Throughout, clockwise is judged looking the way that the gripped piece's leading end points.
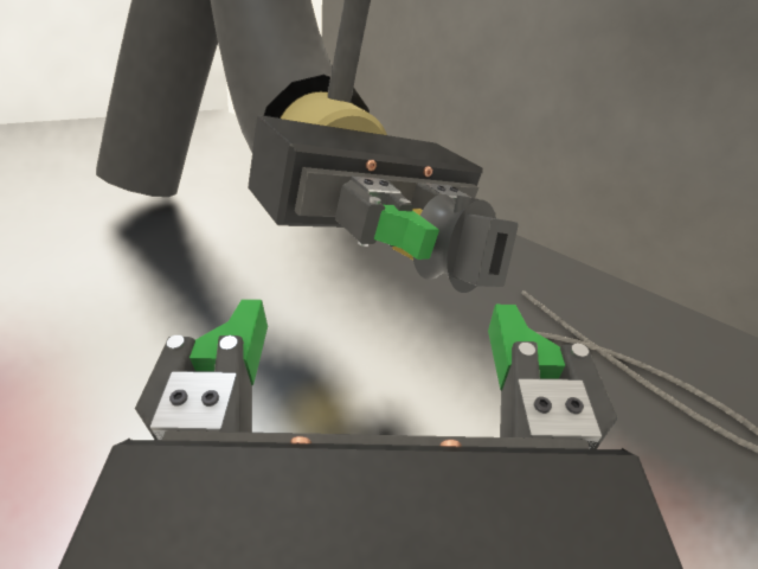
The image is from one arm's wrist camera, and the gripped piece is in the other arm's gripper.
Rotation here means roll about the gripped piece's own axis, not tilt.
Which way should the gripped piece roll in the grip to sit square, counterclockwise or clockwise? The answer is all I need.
Clockwise
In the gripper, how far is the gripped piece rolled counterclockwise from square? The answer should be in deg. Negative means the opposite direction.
5
